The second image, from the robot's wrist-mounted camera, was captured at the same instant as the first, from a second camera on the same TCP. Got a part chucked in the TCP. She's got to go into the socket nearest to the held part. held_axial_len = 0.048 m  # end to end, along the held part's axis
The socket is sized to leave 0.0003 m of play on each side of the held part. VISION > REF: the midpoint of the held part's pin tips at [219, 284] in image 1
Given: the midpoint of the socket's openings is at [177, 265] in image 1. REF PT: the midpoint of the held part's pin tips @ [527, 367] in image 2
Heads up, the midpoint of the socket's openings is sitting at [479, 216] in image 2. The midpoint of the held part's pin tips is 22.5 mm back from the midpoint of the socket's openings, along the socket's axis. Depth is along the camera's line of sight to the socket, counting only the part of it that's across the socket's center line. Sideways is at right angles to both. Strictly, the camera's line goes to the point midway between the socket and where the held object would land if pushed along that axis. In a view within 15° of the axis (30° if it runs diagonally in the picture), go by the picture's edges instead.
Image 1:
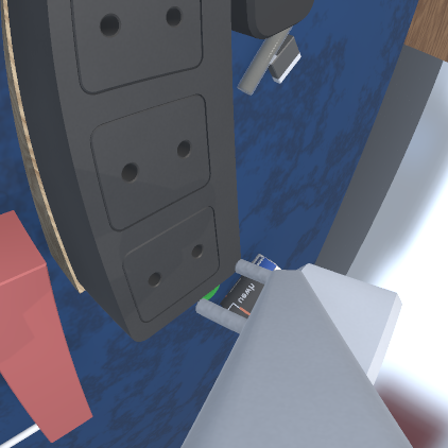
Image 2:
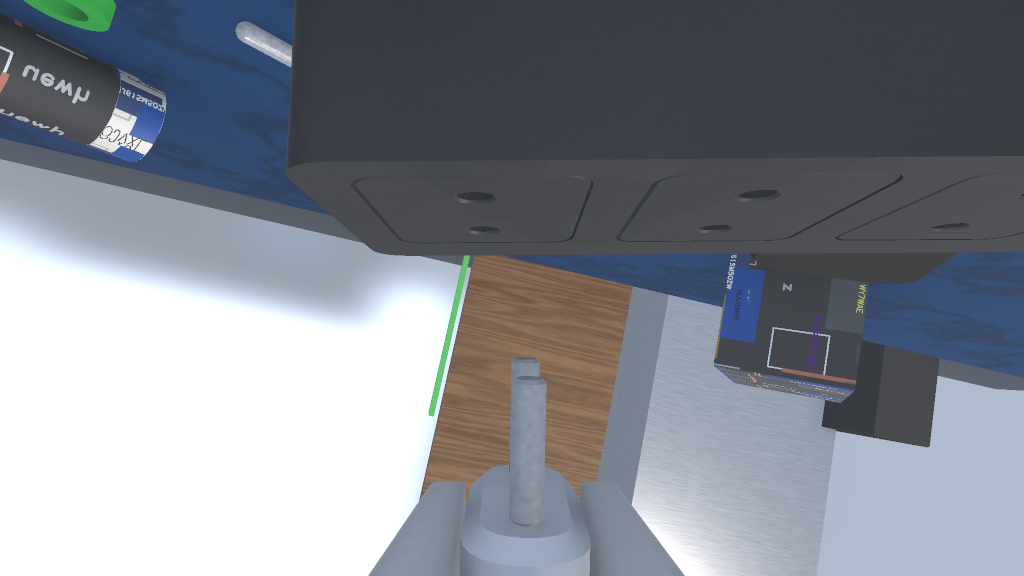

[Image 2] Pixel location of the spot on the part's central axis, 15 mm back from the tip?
[524, 472]
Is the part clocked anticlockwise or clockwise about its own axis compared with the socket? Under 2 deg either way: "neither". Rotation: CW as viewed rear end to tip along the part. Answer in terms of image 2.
neither
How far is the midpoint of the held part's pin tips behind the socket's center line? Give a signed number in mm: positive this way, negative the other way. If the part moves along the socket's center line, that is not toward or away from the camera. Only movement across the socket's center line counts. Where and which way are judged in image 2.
-2
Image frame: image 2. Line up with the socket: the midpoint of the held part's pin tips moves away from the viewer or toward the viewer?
away
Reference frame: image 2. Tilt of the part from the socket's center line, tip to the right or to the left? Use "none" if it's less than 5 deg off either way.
none
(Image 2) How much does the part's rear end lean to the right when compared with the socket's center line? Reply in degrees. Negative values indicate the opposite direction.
-1
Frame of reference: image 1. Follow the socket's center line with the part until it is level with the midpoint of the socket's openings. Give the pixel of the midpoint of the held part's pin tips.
[169, 251]
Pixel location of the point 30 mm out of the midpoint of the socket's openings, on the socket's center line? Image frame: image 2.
[478, 420]
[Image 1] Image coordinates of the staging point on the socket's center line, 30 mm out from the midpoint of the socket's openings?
[245, 309]
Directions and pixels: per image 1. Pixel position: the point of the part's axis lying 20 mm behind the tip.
[283, 311]
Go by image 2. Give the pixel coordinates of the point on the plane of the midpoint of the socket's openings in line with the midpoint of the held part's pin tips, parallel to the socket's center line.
[526, 212]
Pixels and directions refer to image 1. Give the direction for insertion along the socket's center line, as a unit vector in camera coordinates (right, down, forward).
[-0.80, -0.30, 0.52]
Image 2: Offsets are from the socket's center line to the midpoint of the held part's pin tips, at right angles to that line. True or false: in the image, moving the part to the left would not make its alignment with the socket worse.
True
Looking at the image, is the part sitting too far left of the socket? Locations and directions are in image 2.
No
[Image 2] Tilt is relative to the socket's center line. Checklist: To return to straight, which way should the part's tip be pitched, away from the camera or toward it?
The tip should be pitched 9° away from the camera.
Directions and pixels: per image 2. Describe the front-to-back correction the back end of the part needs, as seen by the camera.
Leaning toward the camera
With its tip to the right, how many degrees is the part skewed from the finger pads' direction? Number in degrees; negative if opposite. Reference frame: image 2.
1
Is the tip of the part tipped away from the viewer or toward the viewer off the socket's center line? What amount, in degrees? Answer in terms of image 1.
toward, 6 deg
